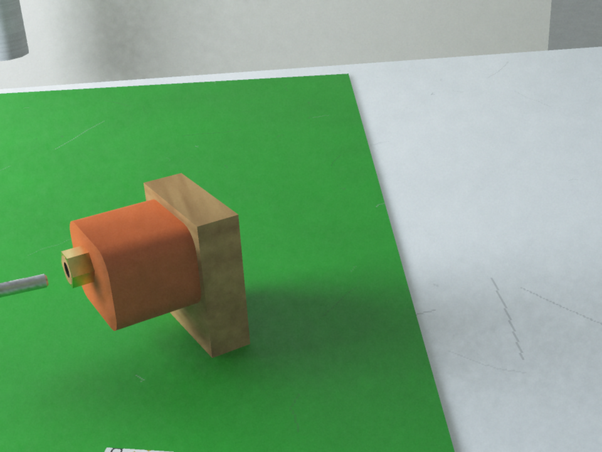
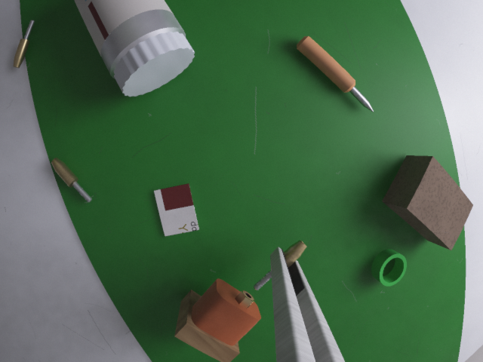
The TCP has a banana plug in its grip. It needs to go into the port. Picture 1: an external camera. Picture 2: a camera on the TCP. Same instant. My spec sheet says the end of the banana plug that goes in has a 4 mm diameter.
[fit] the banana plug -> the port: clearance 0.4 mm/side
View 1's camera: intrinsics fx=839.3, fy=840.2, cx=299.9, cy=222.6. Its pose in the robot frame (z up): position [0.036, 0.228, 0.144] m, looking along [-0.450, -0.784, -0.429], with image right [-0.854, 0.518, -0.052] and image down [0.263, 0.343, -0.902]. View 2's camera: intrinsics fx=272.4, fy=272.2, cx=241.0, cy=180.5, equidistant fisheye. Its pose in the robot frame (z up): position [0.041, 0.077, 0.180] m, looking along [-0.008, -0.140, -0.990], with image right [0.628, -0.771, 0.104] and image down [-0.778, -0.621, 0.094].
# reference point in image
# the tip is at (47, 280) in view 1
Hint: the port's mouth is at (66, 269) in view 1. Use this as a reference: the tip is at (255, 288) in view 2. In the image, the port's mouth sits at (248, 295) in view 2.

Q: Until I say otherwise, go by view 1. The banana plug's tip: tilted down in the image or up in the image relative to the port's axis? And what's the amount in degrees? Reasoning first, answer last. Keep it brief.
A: Tip at (47, 280)
10 mm back along its center line: (11, 287)
If it were straight, that would be at (12, 290)
The difference has a component of 2.9 px up in the image
At about 3.54 px/mm, that's 2.9 / 3.54 = 0.8 mm
Its rear end leans asin(0.8 / 10) = 5° that way, so its tip points down in the image
Answer: Down, 5 deg

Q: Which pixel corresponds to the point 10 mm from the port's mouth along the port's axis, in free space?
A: (32, 280)

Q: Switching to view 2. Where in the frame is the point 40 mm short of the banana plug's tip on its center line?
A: (302, 244)

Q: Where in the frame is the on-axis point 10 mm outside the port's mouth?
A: (258, 284)

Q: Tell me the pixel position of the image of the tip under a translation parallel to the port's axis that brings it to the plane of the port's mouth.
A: (249, 294)

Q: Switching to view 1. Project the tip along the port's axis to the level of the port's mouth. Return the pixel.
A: (67, 274)
